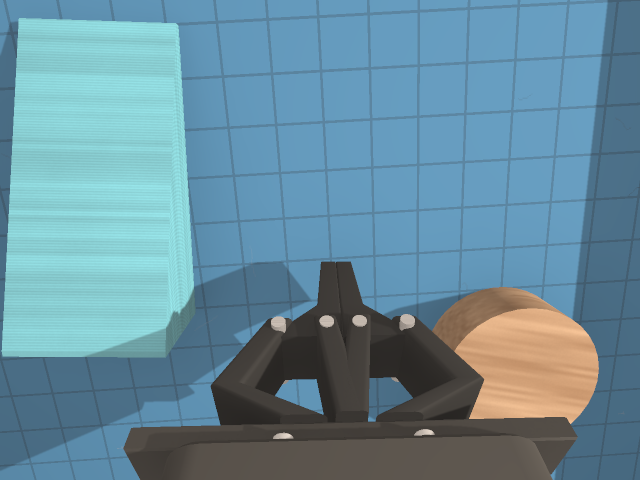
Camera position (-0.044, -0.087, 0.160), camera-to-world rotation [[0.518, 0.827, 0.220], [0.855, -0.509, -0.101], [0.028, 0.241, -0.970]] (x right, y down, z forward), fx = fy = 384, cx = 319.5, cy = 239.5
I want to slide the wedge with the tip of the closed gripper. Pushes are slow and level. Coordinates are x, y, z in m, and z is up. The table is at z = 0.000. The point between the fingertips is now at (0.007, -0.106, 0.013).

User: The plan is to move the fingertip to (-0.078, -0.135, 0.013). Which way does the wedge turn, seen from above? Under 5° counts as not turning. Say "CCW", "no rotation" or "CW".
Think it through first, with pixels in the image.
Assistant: The push goes from (335, 282) to (147, 132).
In the image, it goes mostly left.
The center of mass is at (107, 226).
The push's line passes above the center of mass.
Pushing left, above the center of mass, turns it counterclockwise.
Answer: CCW

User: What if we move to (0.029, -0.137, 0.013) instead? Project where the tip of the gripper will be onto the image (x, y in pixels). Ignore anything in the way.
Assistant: (298, 359)

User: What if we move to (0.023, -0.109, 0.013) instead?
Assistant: (350, 316)

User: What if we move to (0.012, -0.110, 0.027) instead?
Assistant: (335, 309)
